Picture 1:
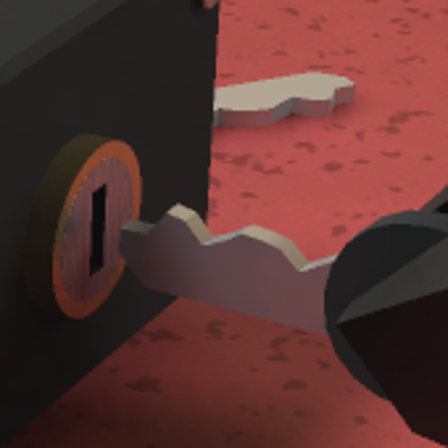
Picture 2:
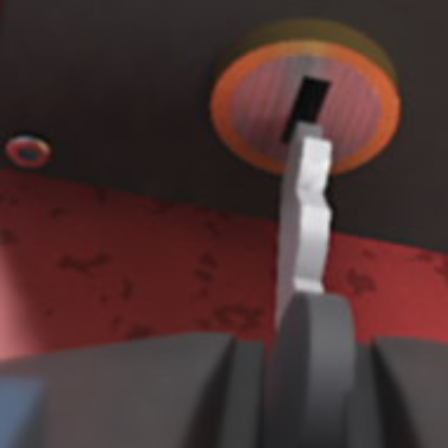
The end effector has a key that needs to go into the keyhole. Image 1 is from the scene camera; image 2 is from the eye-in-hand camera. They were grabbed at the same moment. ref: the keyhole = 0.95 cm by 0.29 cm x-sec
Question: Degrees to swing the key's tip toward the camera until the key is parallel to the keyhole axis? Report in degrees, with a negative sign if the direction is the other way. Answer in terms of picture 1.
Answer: 0
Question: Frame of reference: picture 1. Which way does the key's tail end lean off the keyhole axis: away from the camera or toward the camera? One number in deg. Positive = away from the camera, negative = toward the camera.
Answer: 0
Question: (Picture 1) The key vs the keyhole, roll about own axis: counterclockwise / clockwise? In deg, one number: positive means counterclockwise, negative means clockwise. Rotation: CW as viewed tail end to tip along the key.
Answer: 0
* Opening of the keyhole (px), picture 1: [97, 230]
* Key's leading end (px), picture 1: [124, 235]
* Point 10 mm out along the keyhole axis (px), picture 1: [187, 252]
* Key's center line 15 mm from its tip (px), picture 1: [262, 270]
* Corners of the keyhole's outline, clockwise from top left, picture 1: [92, 192], [106, 182], [102, 266], [89, 277]
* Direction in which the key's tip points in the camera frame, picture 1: [-0.80, -0.28, 0.53]
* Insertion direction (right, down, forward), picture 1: [-0.80, -0.28, 0.53]
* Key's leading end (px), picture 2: [306, 133]
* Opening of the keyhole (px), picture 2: [305, 112]
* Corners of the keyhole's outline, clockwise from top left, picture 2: [303, 74], [332, 81], [306, 148], [278, 142]
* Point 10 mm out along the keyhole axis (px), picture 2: [303, 186]
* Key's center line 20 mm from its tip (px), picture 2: [302, 297]
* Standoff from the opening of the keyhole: 3 mm
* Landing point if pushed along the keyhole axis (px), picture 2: [307, 112]
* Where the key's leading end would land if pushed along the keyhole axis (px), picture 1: [98, 229]
